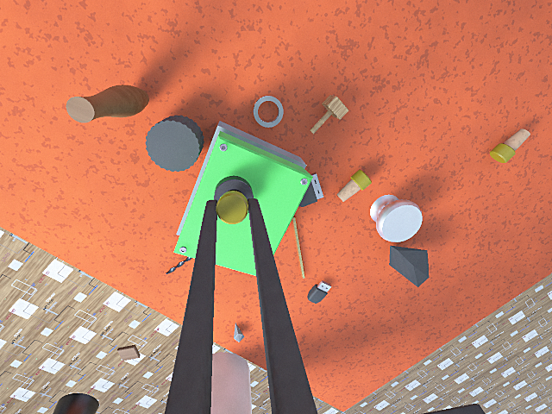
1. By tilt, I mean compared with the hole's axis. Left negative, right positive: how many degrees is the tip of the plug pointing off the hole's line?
3.6°
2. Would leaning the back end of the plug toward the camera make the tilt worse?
Yes
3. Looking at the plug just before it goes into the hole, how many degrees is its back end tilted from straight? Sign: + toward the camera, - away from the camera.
+9.6°
